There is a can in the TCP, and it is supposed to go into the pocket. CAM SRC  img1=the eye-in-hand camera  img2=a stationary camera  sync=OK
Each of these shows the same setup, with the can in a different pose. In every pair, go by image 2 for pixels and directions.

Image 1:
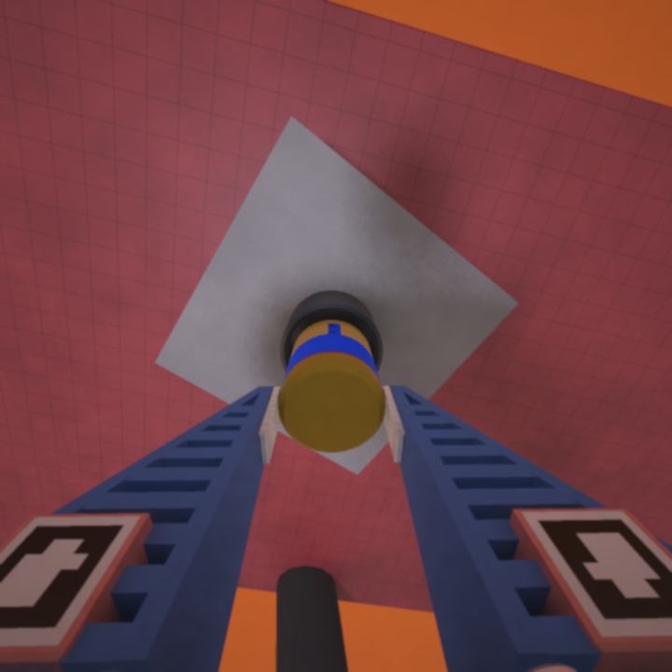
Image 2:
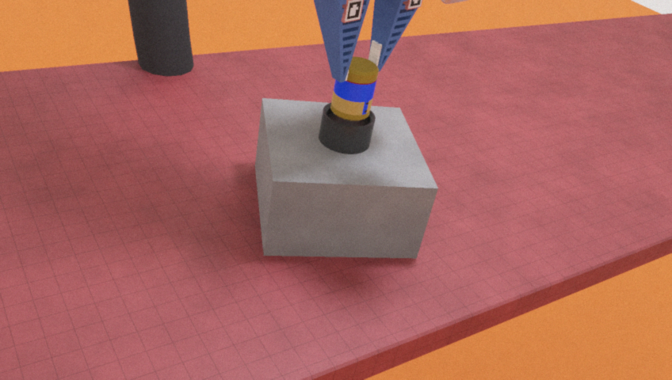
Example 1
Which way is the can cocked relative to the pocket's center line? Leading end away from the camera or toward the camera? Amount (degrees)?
0°
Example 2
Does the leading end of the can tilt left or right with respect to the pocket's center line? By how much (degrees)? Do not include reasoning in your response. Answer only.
0°
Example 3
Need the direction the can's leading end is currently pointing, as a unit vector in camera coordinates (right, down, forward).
[-0.16, 0.81, 0.57]

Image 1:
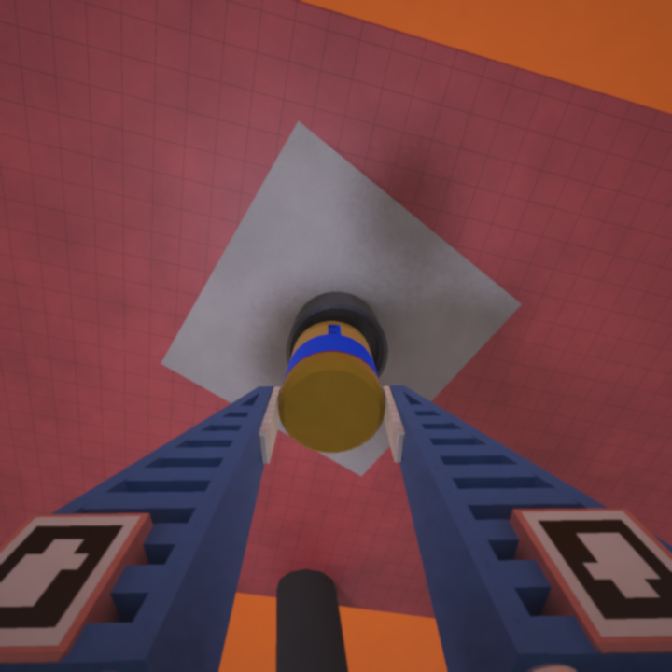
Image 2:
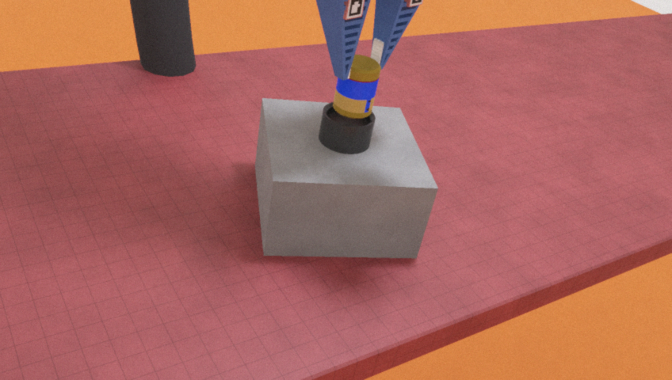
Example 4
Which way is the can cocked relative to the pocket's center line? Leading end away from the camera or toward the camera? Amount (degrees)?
0°
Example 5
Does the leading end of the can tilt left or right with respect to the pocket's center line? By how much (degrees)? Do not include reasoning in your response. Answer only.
0°
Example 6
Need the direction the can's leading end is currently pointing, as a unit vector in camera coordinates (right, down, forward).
[-0.16, 0.81, 0.57]
